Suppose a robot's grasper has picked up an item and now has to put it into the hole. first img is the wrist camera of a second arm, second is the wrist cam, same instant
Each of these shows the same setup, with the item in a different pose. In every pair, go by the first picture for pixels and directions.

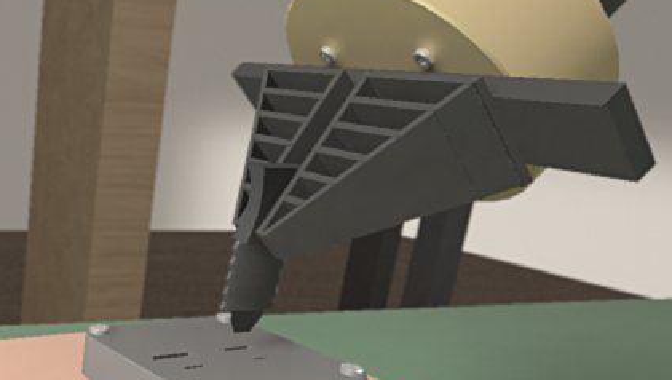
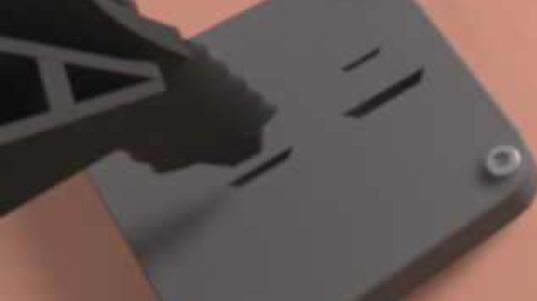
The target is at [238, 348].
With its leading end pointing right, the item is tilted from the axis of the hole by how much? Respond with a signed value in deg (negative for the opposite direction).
-4
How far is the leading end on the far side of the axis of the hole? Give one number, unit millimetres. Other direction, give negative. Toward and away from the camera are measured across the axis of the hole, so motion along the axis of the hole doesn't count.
0
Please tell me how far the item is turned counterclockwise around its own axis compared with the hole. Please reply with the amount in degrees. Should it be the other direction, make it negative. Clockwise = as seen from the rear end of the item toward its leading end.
-3
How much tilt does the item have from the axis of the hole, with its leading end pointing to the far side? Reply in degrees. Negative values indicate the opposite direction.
+4
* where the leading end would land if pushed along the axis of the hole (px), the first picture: [238, 348]

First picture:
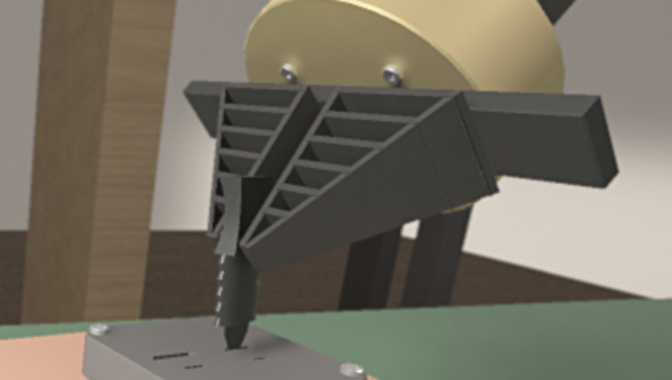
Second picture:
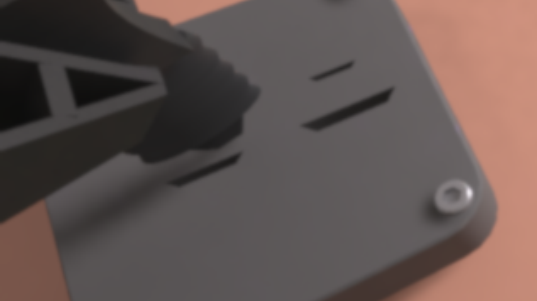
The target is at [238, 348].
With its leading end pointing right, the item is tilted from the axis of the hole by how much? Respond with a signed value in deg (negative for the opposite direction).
+4
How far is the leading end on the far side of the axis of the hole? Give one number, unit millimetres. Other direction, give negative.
-5
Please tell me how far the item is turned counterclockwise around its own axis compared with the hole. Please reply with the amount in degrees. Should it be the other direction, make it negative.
+14
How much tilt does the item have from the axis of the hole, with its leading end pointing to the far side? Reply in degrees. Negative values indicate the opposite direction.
-3
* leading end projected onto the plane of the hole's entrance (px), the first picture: [232, 353]

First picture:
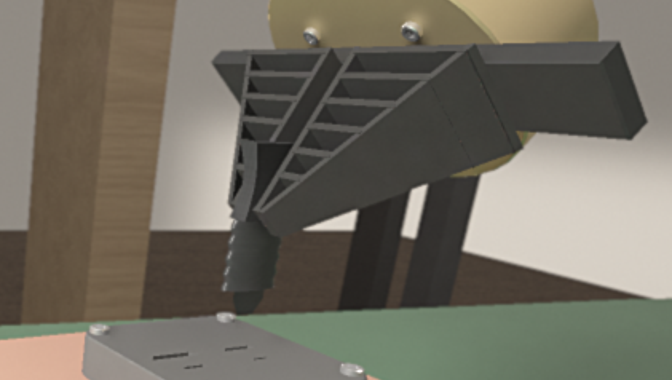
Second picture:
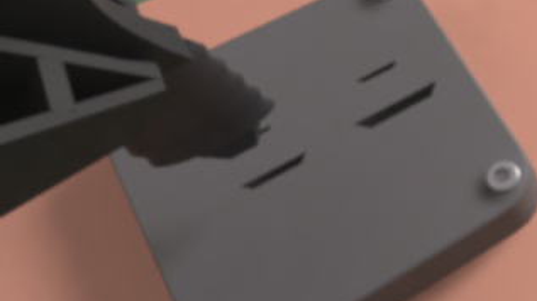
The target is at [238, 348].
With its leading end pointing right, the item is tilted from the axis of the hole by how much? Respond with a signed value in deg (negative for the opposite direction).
0
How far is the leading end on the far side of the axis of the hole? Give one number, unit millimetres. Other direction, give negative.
0
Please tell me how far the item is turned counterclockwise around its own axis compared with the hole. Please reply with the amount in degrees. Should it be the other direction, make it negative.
0
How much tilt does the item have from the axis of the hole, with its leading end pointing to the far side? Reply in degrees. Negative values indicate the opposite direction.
0
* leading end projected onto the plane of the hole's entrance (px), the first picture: [238, 348]
